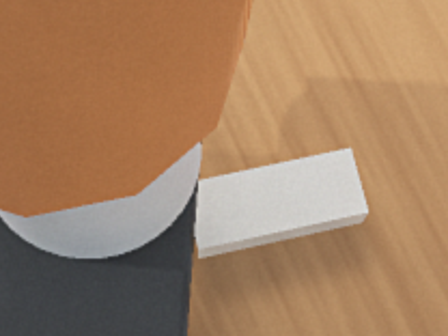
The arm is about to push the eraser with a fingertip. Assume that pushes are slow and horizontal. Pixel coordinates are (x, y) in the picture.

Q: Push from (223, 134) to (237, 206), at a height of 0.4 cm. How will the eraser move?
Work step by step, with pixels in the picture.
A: In the picture, it goes mostly down.
The center of mass is at (274, 203).
The push's line passes left of the center of mass.
Pushing down, left of the center of mass, turns it counterclockwise.
Answer: It slides, and turns counterclockwise by about 35° (seen from above).
